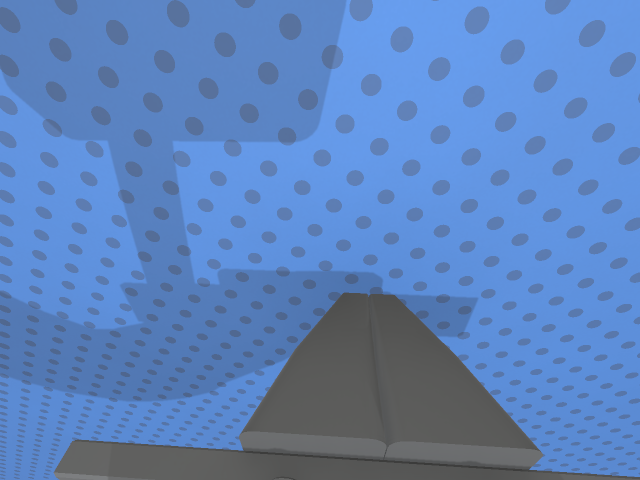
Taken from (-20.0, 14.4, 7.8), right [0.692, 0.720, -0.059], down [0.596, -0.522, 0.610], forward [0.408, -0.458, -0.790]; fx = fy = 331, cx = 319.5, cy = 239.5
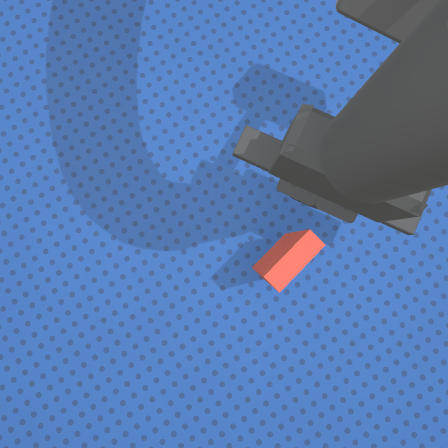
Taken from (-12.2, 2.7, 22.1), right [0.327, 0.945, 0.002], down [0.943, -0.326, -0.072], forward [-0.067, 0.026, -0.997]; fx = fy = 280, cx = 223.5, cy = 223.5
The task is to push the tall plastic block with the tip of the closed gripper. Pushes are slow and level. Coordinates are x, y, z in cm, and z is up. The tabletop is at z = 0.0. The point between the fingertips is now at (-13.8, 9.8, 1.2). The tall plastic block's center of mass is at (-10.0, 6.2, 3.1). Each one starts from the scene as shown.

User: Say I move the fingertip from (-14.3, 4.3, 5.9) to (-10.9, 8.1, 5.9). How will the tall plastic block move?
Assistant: It starts to tip over.

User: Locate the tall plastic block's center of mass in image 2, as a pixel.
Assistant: (282, 258)

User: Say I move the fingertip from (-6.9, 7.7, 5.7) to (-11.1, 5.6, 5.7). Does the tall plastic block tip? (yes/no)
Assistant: yes

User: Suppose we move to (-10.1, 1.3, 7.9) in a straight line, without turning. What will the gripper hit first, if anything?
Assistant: The tall plastic block
